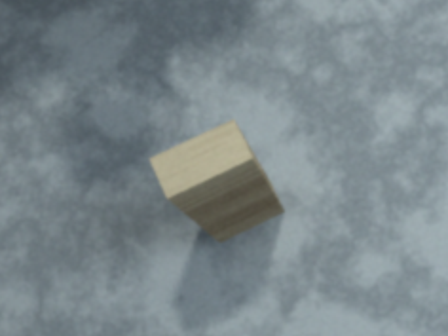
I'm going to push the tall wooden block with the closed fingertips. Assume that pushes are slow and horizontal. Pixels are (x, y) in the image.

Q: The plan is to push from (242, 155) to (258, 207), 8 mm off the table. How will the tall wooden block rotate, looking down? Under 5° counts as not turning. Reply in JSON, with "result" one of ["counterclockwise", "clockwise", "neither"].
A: {"result": "clockwise"}

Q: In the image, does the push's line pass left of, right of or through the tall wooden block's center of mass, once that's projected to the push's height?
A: Right of it

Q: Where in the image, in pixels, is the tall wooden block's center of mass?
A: (226, 188)

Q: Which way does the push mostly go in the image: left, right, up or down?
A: down
